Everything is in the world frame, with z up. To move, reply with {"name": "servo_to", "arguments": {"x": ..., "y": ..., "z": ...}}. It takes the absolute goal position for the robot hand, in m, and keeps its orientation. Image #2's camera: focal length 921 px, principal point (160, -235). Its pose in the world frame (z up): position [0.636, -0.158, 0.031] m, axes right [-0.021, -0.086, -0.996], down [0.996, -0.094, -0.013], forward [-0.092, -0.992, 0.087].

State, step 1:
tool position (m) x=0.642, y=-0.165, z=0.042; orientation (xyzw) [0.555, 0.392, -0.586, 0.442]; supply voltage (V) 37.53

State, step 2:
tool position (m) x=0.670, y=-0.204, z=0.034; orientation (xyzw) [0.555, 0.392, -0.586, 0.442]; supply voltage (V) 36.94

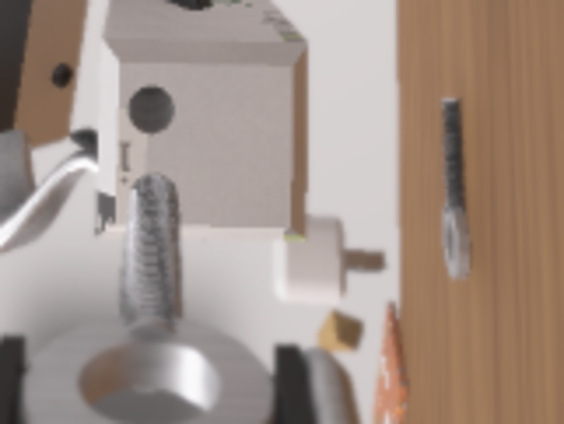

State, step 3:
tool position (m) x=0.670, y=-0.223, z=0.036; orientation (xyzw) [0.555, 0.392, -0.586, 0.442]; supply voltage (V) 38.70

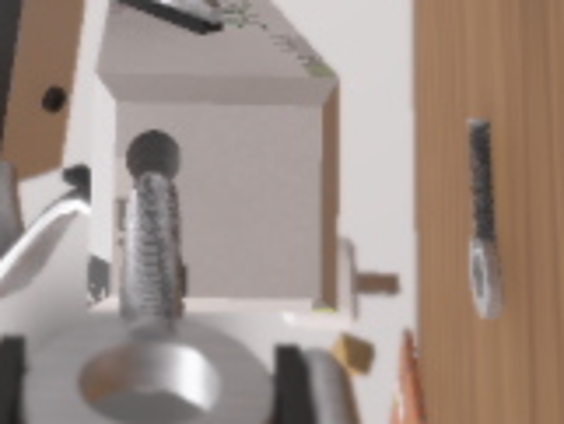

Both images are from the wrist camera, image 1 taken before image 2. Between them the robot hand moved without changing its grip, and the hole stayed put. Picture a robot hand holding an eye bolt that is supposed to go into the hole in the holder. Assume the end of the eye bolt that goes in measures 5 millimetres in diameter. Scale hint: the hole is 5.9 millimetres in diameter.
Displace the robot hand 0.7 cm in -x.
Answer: {"name": "servo_to", "arguments": {"x": 0.663, "y": -0.223, "z": 0.036}}
